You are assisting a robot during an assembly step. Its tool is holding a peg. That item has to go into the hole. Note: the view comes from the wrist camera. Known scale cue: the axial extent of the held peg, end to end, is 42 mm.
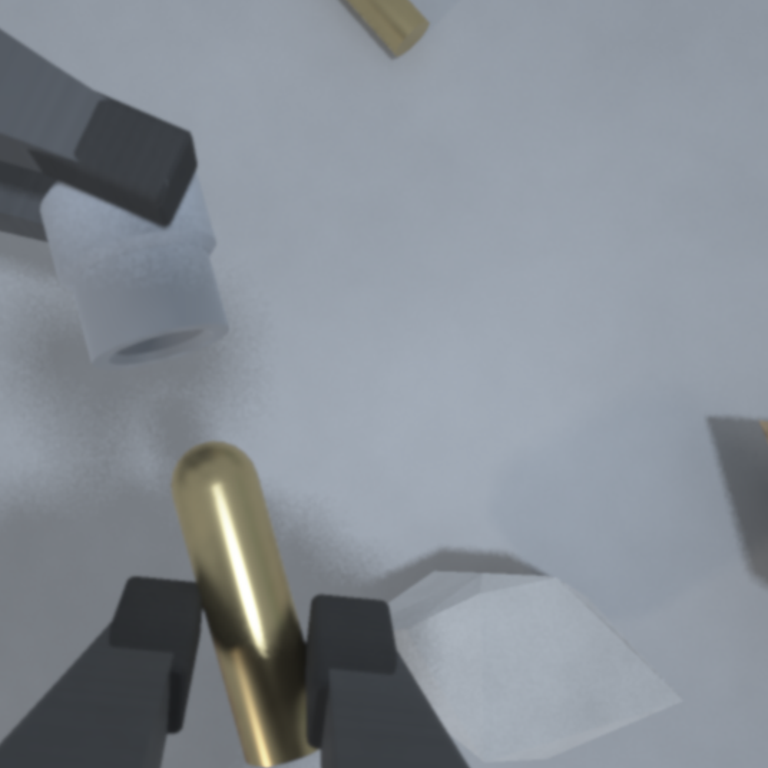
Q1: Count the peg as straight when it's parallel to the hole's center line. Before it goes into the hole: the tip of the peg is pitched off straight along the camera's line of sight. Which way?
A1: Toward the lens

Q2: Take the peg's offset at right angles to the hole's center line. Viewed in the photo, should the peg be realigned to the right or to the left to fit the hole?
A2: Left

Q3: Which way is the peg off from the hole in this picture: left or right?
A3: right
